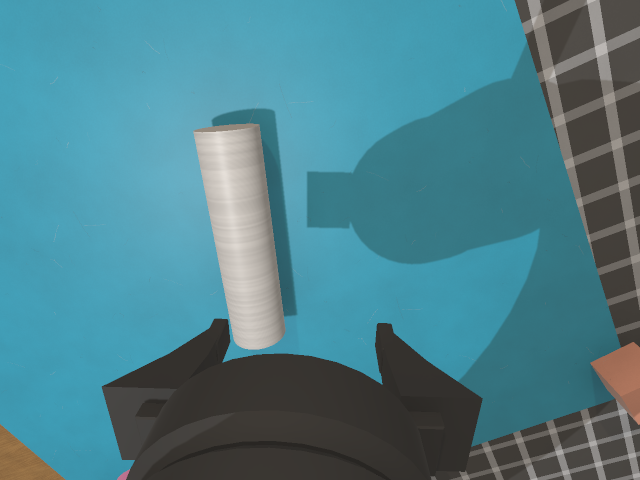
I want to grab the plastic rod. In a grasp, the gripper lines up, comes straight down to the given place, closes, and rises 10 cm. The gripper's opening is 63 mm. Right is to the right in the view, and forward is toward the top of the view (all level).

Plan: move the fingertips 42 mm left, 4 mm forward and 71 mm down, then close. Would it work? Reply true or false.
false

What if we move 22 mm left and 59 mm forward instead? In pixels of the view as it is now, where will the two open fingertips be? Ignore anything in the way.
(156, 198) and (325, 202)

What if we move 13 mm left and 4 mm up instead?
(196, 335) and (345, 339)

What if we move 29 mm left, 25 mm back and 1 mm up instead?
(171, 376) and (308, 380)

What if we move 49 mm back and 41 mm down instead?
(255, 356) and (363, 360)

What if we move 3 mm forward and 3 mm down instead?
(230, 320) and (375, 324)

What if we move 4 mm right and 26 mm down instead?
(251, 298) and (378, 301)

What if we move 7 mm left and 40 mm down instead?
(235, 284) and (354, 287)
